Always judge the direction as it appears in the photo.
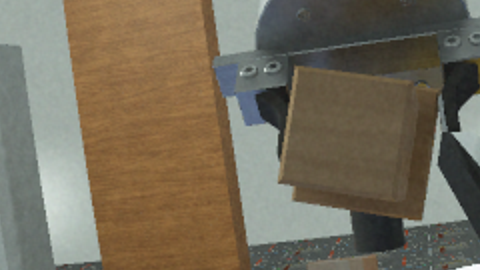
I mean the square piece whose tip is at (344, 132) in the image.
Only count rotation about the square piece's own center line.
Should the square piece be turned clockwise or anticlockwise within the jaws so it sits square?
anticlockwise
